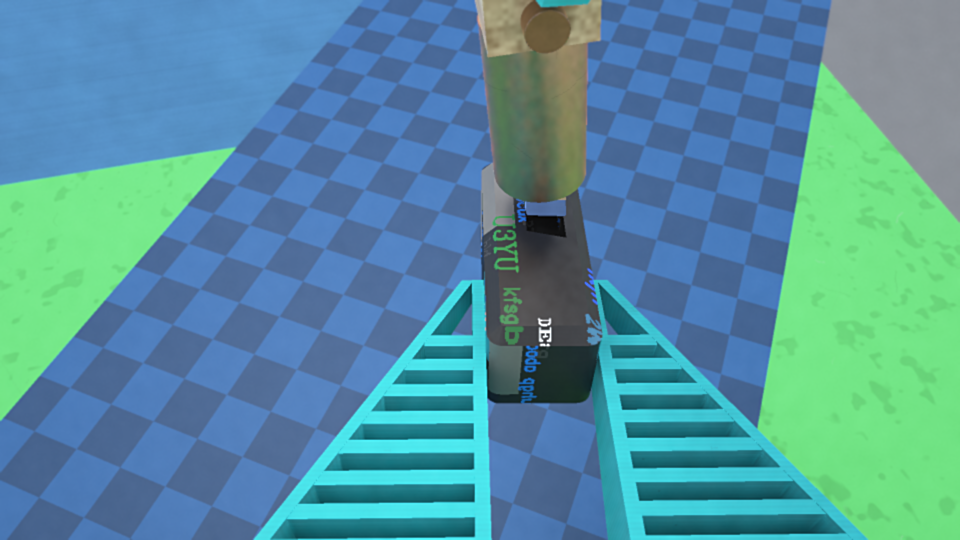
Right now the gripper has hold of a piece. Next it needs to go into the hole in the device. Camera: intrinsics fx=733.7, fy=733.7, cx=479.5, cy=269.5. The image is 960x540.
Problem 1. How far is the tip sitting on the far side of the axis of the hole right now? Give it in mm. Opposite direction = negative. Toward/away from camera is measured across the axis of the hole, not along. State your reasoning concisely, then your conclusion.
Tip at (541, 196), hole at (544, 213)
Gap along the axis ≈ 2.1 mm
Pushed straight in, it lands at (540, 206)
Its miss has a component of 6.9 px away from the camera
Scale that way ≈ 4.14 px/mm
Offset = 6.9 / 4.14 = 1.7 mm
=> 1.7
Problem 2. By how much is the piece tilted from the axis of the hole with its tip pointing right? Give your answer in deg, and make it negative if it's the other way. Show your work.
Tip at (541, 196)
30 mm back along its center line: (532, 22)
If it were straight, that would be at (558, 18)
The difference has a component of 25.0 px left
At about 7.78 px/mm, that's 25.0 / 7.78 = 3.2 mm
Its rear end leans asin(3.2 / 30) = 6° that way, so its tip points right
=> 6
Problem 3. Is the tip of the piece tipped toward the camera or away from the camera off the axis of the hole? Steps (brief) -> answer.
If it were straight, the piece would be seen about 50° from end-on
It's seen about 48° from end-on
Its rear end leans 50 - 48 = 2° toward the camera, so its tip points away from the camera
=> away
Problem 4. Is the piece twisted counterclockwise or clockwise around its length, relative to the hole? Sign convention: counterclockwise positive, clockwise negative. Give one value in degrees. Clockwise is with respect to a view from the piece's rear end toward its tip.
6
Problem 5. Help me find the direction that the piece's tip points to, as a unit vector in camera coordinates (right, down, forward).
[0.10, 0.67, 0.74]
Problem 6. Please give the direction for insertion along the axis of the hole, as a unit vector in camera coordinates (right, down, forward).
[-0.01, 0.69, 0.72]
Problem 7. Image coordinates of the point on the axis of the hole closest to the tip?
(545, 204)
